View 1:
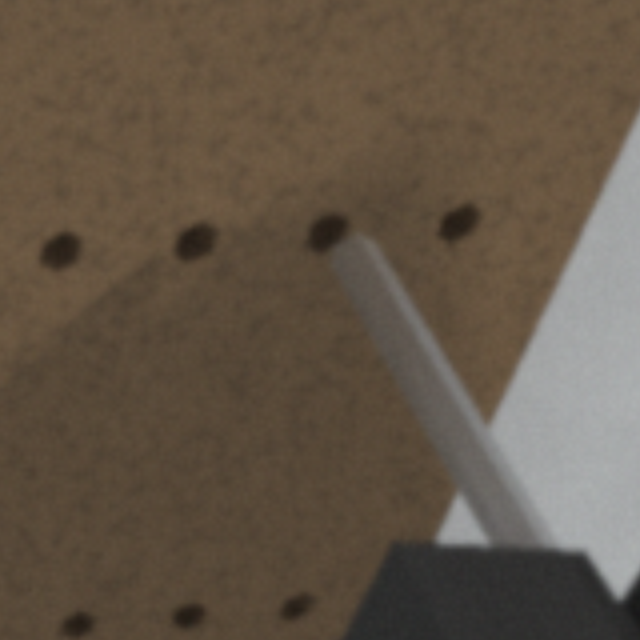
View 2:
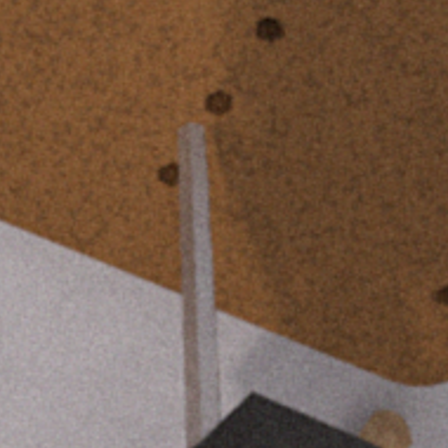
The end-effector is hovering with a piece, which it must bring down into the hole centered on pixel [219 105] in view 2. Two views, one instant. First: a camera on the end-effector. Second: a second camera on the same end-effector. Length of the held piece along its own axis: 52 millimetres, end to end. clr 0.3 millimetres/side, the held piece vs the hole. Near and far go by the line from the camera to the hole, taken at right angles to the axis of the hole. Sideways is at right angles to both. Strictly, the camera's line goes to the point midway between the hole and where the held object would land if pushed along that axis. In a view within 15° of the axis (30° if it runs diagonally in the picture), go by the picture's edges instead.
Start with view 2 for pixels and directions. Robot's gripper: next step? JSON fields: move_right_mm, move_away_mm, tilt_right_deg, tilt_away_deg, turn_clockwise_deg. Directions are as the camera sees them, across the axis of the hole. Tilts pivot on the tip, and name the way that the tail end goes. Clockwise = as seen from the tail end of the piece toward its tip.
{"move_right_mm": 3.5, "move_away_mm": 7.4, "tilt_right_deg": 2, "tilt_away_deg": -8, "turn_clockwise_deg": 8}
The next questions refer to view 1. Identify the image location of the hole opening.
(195, 244)
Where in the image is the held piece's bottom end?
(351, 251)
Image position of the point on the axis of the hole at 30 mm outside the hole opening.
(357, 441)
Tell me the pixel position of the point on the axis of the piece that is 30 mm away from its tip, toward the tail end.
(496, 499)
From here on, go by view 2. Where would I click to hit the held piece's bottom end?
(191, 132)
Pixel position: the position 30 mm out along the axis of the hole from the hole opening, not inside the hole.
(240, 279)
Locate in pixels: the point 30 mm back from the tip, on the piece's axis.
(201, 378)
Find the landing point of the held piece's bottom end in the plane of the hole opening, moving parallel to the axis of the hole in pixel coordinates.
(185, 56)
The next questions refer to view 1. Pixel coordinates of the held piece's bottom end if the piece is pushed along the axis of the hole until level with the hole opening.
(266, 161)
